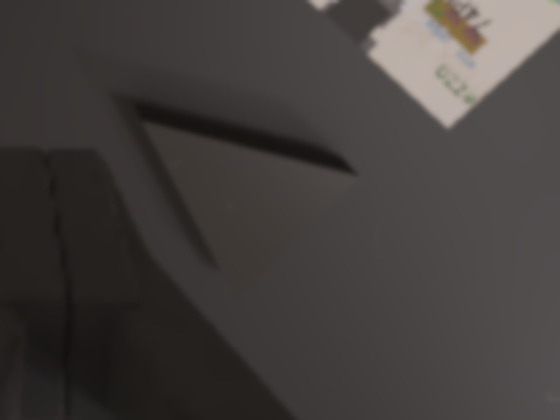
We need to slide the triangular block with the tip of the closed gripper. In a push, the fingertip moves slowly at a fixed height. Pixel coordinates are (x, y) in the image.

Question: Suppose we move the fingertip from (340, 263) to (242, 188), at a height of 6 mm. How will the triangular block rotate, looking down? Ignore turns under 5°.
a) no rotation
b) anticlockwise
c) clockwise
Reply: a
